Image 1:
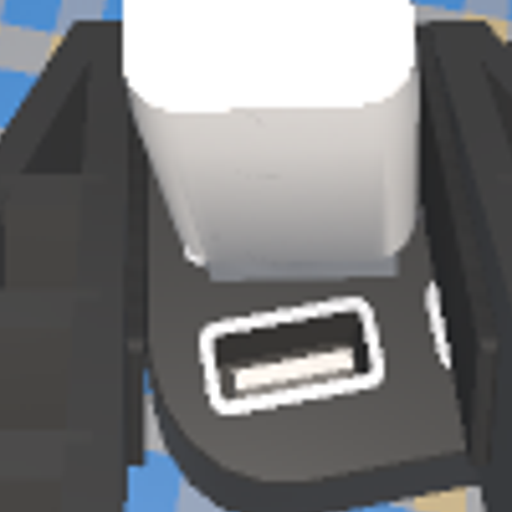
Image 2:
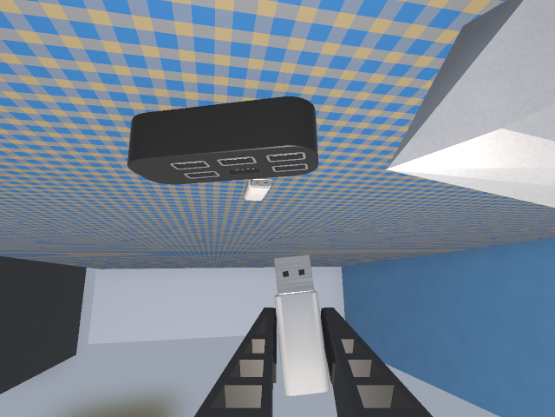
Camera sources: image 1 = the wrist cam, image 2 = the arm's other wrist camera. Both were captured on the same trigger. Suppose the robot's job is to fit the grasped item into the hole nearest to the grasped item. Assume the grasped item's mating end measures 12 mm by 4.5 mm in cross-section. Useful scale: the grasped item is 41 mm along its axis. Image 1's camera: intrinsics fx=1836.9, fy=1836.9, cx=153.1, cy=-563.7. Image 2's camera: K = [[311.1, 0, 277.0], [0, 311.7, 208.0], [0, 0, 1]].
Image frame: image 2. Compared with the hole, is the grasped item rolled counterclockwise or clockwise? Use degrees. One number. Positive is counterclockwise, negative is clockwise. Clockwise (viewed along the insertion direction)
-10

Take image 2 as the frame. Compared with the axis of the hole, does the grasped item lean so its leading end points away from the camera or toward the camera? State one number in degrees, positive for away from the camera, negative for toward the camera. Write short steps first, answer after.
Leading end at [291, 256]
30 mm back along its center line: [302, 350]
If it were straight, that would be at [294, 351]
The difference has a component of 0.2 px toward the camera
At about 0.68 px/mm, that's 0.2 / 0.68 = 0.3 mm
Its rear end leans asin(0.3 / 30) = 1° that way, so its leading end points away from the camera
=> +1

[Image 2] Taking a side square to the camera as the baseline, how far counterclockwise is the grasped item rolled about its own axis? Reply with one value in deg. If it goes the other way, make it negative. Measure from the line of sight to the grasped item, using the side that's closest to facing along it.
-3

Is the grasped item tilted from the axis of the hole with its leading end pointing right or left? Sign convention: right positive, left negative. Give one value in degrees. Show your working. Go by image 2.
Leading end at [291, 256]
30 mm back along its center line: [302, 350]
If it were straight, that would be at [294, 351]
The difference has a component of 8.0 px right
At about 3.13 px/mm, that's 8.0 / 3.13 = 2.6 mm
Its rear end leans asin(2.6 / 30) = 5° that way, so its leading end points left
=> -5
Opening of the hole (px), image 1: [291, 355]
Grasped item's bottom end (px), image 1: [301, 242]
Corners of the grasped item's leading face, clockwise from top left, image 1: [209, 208], [392, 203], [397, 277], [210, 282]
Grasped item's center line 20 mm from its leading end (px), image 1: [287, 153]
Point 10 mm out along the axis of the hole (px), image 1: [296, 326]
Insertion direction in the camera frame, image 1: [0.02, 0.61, 0.79]
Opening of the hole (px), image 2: [286, 157]
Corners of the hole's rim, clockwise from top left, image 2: [268, 156], [302, 153], [303, 158], [270, 161]
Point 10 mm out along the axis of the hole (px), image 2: [286, 182]
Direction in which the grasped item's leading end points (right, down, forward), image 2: [-0.11, -0.96, 0.24]
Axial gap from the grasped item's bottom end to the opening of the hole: 36.6 mm
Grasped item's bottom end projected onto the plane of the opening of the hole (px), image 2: [288, 156]
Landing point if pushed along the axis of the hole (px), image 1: [282, 362]
